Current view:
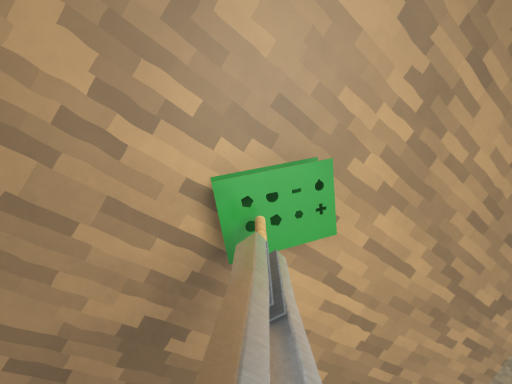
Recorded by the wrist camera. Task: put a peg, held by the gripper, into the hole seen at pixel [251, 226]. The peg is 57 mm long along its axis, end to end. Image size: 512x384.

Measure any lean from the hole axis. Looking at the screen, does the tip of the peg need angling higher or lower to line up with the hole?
Lower

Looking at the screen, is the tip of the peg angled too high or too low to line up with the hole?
Too high

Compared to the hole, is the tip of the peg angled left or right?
Right.

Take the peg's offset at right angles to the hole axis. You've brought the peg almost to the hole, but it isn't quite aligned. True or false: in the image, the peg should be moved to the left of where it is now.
True

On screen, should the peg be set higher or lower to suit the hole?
lower

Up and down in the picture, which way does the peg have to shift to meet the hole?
Down
